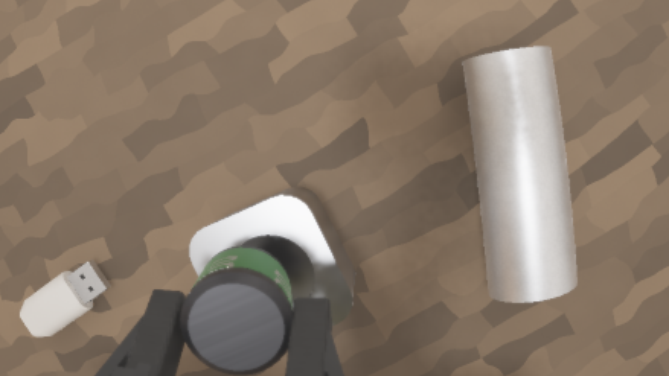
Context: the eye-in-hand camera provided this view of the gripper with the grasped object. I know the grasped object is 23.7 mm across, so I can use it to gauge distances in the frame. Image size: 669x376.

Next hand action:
Tilt the grasped object's rear end 9° left, pivoting on its leading end. Move the grasped object 4.6 mm right. Then guide it straight in.
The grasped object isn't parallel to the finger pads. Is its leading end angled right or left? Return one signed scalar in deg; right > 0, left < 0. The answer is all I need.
-9
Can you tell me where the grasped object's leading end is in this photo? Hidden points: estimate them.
(245, 286)
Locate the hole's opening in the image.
(271, 276)
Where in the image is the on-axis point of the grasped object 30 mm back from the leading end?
(237, 320)
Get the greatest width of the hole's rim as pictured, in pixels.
88 px
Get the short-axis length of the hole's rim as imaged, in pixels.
80 px
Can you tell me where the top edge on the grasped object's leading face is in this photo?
(245, 251)
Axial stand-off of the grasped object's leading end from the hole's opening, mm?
12.7 mm
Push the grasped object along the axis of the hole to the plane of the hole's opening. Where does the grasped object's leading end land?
(255, 275)
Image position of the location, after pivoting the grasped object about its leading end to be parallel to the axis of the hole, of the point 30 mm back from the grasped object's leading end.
(215, 321)
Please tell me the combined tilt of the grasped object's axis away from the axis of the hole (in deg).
9°
